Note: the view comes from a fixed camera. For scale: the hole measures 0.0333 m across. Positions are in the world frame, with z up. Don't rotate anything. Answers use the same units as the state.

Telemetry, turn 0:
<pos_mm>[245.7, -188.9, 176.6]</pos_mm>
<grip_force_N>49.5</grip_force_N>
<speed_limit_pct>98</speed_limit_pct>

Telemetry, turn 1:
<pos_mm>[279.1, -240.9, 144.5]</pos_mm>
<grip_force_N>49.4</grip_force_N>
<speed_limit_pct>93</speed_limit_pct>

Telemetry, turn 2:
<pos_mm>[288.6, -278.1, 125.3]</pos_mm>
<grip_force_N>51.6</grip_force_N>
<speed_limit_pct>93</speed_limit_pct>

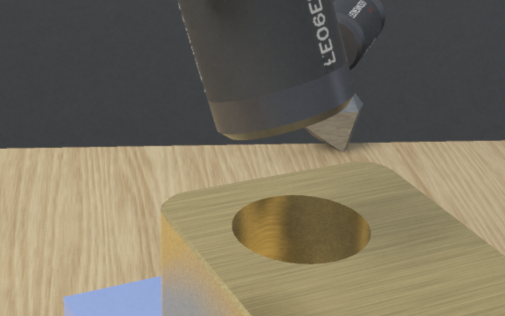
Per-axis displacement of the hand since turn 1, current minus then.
[9.5, -37.2, -19.2]
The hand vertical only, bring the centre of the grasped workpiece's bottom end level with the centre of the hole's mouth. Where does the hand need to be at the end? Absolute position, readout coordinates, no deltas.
[288.6, -278.1, 94.7]
